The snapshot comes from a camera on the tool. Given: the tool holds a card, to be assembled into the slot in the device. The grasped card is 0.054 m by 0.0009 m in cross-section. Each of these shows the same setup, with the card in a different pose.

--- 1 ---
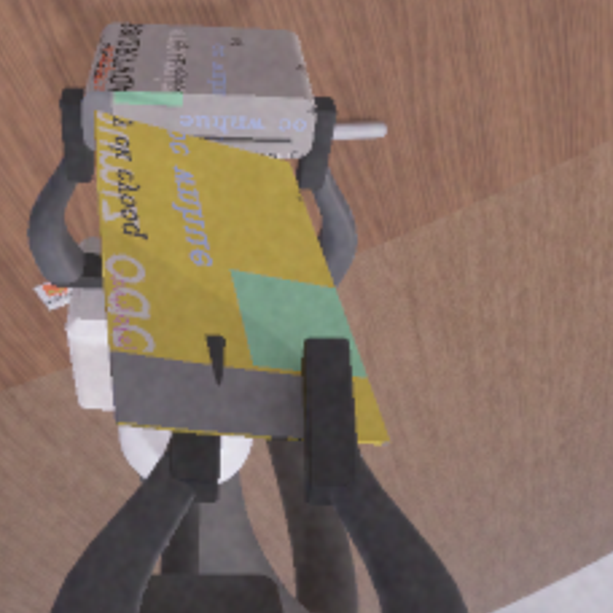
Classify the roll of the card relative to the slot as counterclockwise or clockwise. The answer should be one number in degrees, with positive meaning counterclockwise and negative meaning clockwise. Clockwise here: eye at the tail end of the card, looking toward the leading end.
-21.0
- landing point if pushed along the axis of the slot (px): (196, 98)
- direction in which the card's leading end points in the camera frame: [-0.19, -0.60, 0.78]

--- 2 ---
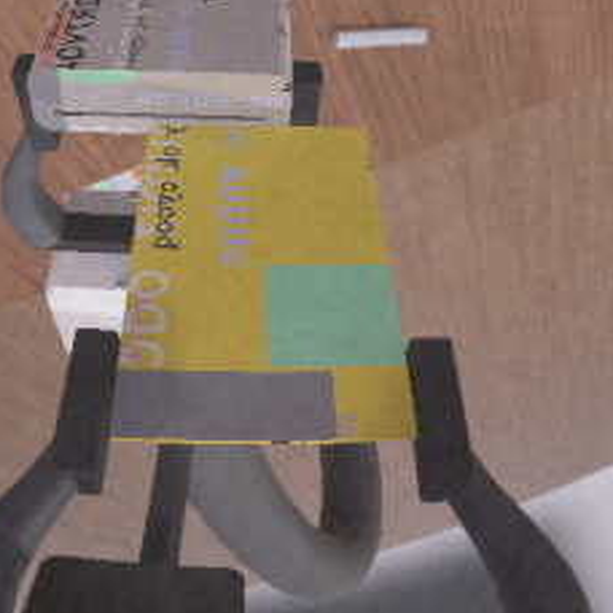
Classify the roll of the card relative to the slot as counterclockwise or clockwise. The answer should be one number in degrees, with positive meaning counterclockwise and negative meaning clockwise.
0.0
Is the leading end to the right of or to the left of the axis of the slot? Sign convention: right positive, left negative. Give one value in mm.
25
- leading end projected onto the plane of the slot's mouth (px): (257, 124)
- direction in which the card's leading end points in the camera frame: [-0.01, -0.65, 0.76]

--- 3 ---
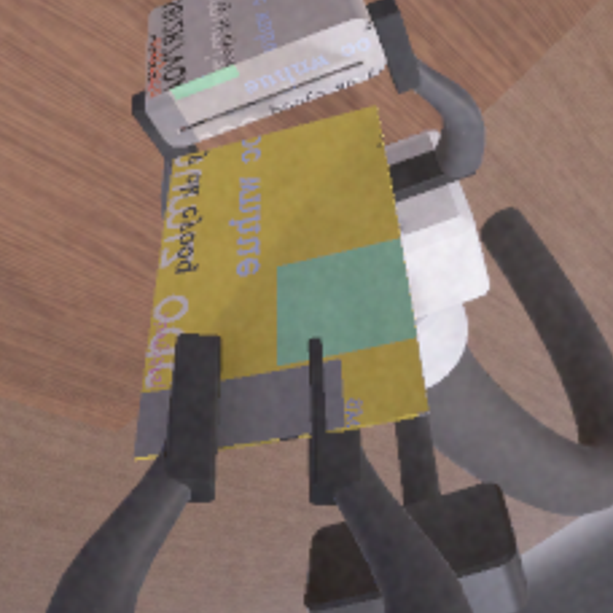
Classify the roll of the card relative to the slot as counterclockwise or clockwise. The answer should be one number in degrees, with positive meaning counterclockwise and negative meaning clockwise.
-3.0
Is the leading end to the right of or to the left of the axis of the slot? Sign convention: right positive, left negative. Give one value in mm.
-1
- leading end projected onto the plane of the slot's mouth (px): (265, 89)
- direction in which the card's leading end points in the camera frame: [0.02, -0.62, 0.78]

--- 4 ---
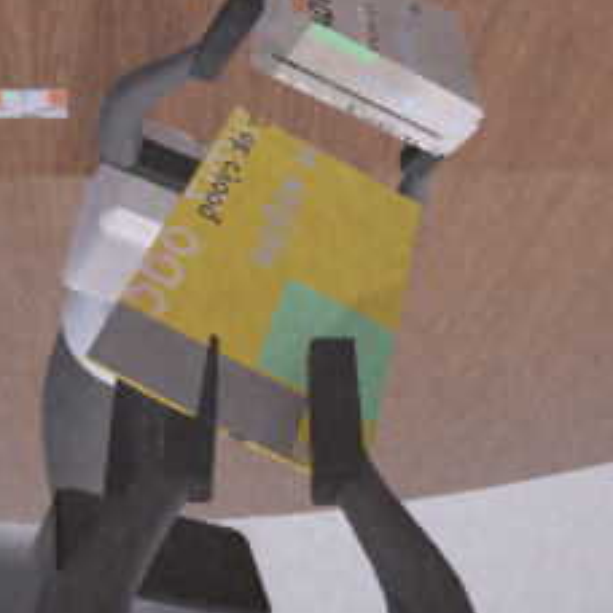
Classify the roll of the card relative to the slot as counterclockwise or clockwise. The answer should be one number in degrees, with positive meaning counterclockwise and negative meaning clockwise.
7.1
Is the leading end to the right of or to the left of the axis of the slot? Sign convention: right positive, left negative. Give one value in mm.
-9
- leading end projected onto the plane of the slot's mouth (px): (328, 115)
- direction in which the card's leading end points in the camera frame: [0.29, -0.53, 0.80]

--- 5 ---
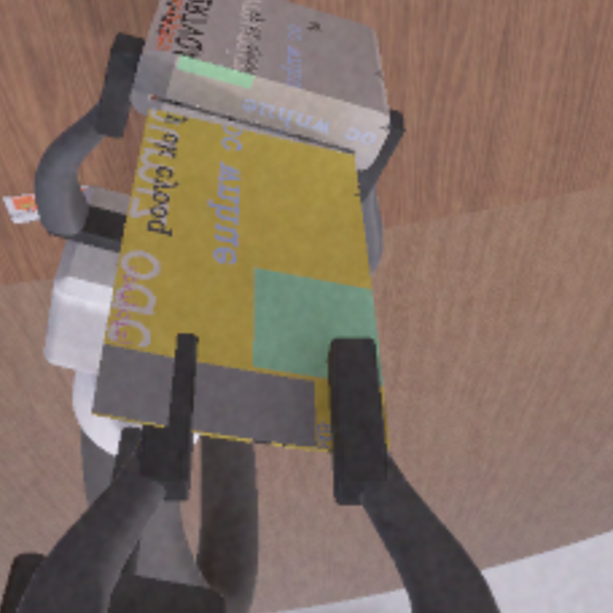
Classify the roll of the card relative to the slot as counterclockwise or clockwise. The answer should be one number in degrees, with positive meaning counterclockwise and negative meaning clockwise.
1.0
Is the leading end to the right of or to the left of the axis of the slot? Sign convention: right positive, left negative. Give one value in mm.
0
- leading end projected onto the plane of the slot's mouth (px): (254, 125)
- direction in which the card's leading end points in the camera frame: [0.02, -0.62, 0.78]

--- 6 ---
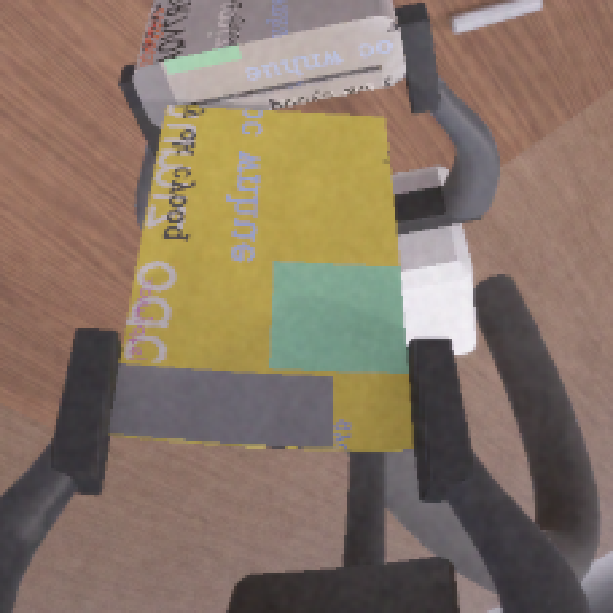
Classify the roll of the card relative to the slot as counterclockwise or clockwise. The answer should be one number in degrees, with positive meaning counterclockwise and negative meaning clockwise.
-16.8
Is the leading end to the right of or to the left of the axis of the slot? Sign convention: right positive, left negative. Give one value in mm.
1
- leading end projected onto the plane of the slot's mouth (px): (275, 105)
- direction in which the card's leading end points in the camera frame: [0.05, -0.70, 0.71]

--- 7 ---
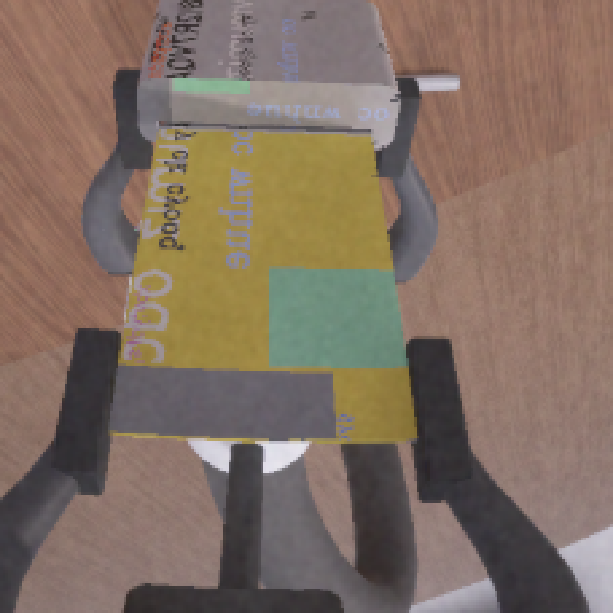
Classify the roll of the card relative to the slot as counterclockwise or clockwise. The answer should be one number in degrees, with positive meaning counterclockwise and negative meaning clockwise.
0.0
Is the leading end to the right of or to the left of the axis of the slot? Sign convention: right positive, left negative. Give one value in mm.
0
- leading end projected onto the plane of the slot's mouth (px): (265, 128)
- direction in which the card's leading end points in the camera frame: [0.02, -0.62, 0.78]

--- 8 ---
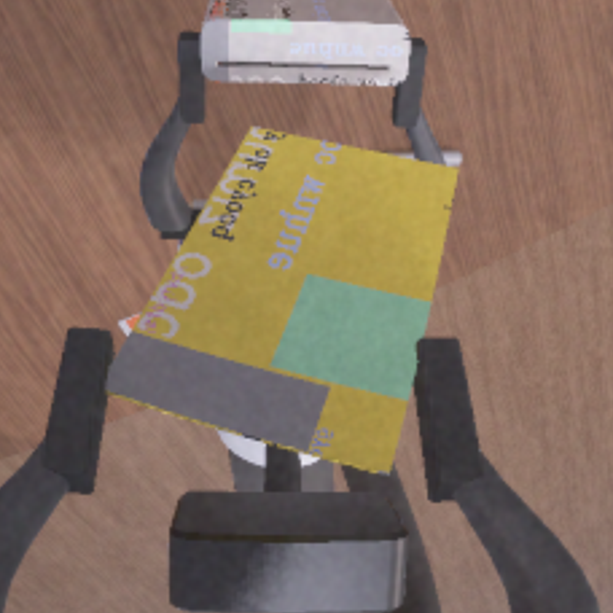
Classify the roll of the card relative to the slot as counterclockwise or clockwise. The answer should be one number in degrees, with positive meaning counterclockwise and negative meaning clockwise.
-0.8
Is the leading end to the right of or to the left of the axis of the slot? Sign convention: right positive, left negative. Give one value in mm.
9
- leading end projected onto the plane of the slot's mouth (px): (334, 73)
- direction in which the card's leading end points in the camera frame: [0.33, -0.57, 0.76]
